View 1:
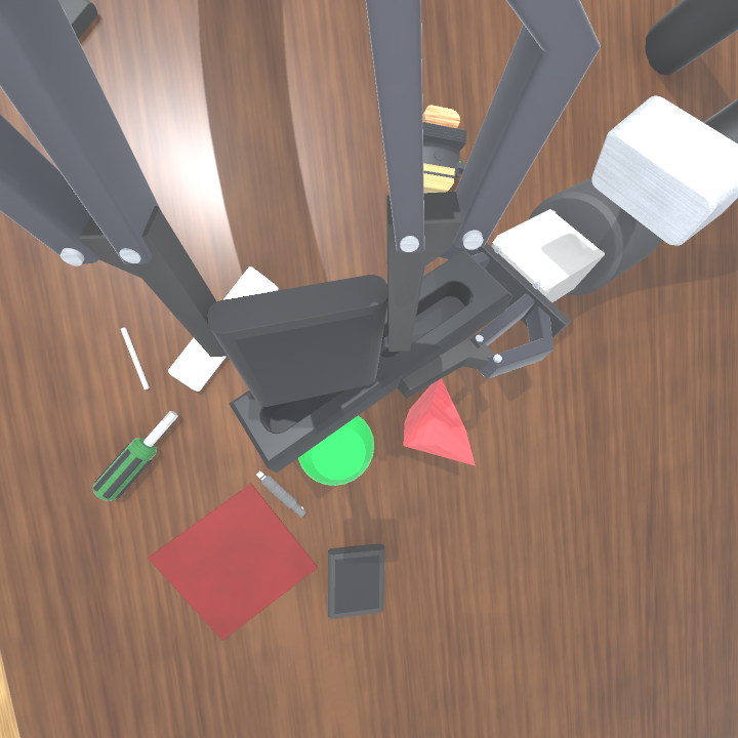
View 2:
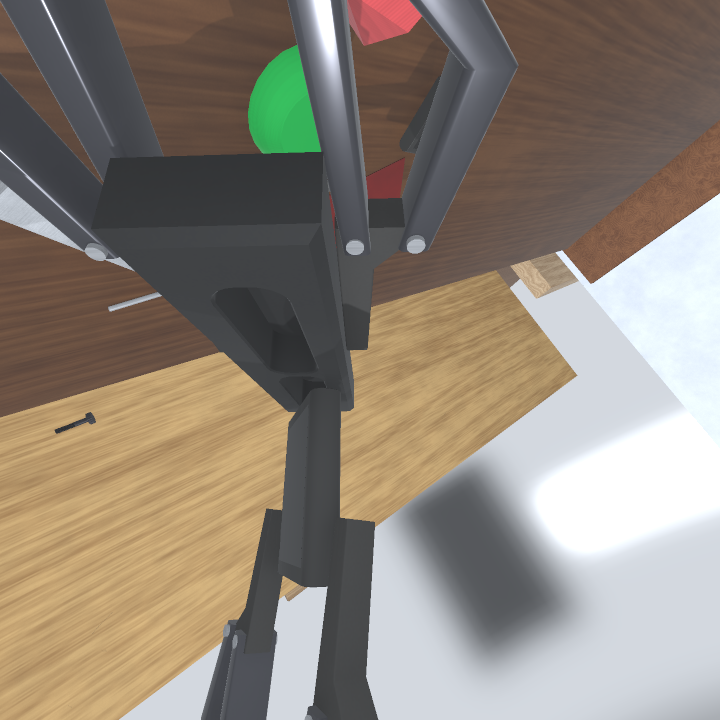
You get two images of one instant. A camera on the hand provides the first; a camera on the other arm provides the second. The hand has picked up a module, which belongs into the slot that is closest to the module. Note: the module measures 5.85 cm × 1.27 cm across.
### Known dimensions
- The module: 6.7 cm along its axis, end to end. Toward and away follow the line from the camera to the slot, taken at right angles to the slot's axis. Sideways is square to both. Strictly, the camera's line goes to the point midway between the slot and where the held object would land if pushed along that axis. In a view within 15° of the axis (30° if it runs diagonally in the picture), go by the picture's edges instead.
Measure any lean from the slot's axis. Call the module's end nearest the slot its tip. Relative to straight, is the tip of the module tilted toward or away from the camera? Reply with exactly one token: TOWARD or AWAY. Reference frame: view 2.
AWAY
